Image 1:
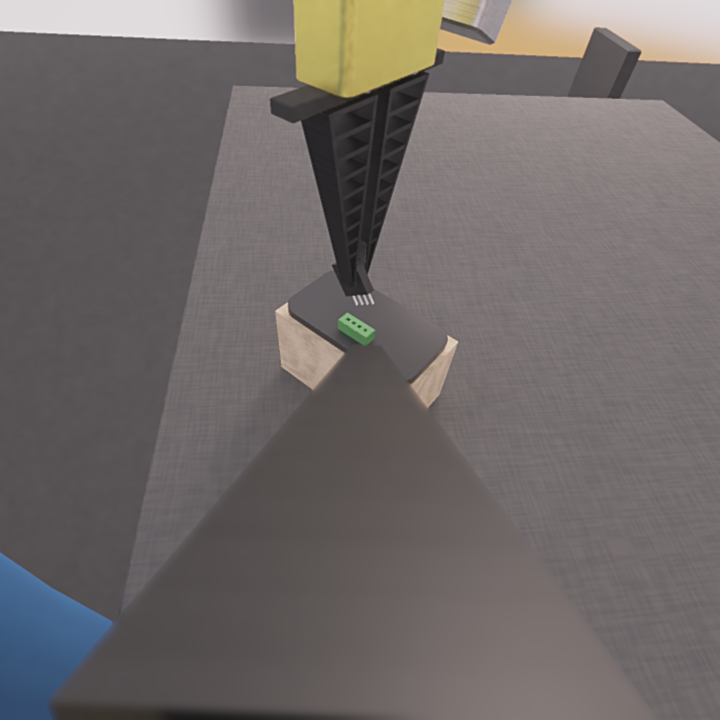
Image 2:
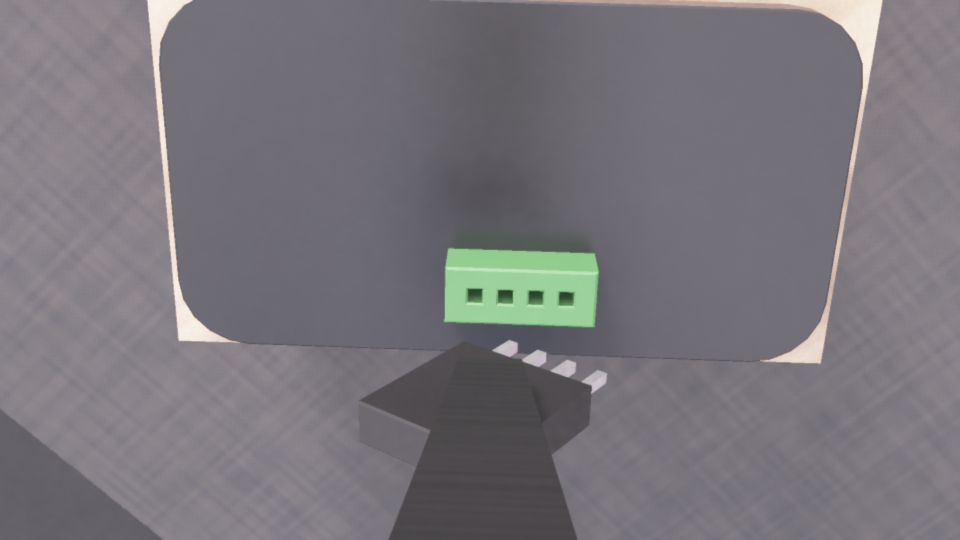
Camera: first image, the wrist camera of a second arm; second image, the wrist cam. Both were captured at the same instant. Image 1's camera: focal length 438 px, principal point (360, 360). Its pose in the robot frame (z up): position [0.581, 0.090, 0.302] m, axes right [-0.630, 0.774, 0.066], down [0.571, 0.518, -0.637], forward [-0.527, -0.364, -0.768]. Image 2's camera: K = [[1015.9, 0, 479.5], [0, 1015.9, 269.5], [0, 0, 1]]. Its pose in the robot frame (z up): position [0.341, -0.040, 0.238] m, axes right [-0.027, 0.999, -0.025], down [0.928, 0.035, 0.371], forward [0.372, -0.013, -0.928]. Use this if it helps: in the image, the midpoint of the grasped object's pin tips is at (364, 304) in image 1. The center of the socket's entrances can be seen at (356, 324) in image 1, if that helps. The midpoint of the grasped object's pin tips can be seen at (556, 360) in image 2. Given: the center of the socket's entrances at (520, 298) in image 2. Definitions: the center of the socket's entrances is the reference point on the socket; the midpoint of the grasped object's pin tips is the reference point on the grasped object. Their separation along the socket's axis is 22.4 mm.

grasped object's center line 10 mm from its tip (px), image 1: (358, 290)
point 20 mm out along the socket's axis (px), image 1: (358, 303)
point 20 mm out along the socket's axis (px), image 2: (522, 351)
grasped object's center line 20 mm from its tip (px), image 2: (474, 415)
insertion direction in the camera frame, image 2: [0.03, -0.37, 0.93]
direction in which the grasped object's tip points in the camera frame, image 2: [0.59, -0.29, 0.75]
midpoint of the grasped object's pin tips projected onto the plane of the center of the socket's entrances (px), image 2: (550, 299)
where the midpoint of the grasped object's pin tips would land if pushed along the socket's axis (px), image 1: (362, 328)
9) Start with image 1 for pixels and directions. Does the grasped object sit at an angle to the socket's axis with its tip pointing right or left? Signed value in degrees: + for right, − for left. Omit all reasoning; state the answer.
28
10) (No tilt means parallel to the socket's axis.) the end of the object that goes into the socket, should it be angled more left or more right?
left
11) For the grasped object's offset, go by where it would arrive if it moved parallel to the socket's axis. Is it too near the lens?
Yes
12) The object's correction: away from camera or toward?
Away from the camera.
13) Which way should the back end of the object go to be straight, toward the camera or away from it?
Toward the camera, by 22°.
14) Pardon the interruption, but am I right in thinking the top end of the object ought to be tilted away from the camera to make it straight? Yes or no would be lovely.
No
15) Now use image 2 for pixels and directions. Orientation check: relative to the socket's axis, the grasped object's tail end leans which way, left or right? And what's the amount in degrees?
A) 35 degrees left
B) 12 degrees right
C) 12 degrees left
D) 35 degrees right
A
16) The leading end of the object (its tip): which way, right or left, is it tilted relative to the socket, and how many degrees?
Right, 35°
